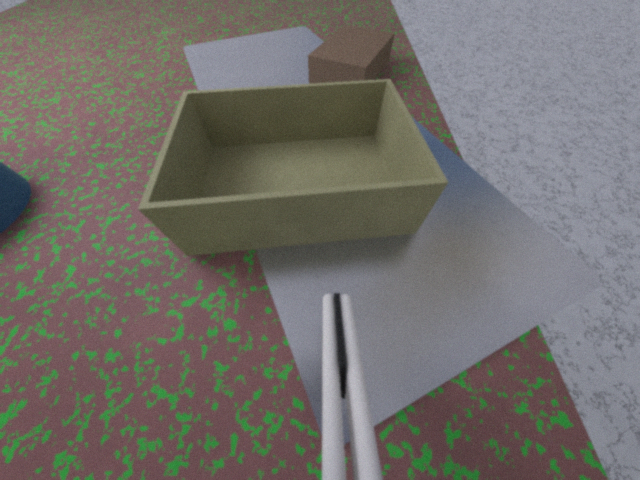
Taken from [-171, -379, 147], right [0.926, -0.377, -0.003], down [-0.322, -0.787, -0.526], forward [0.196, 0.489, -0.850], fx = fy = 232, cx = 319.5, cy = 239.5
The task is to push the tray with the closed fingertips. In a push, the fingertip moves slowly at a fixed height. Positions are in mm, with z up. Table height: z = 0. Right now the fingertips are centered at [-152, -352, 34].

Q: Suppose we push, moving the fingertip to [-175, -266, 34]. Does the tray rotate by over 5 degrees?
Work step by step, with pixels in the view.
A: The push goes from [336, 306] to [249, 195].
In the view, it goes mostly up.
The center of mass is at [297, 168]. Projected to the push's height, it's at [295, 151].
The push's line passes left of the center of mass.
Pushing up, left of the center of mass, turns it clockwise.
Answer: Yes

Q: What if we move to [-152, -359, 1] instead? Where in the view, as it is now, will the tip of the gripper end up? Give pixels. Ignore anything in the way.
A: [337, 332]

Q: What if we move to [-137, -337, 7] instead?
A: [345, 286]

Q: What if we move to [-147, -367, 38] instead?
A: [361, 330]

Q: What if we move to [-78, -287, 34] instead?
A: [395, 176]

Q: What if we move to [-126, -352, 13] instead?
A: [374, 299]

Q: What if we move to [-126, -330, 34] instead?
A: [363, 250]
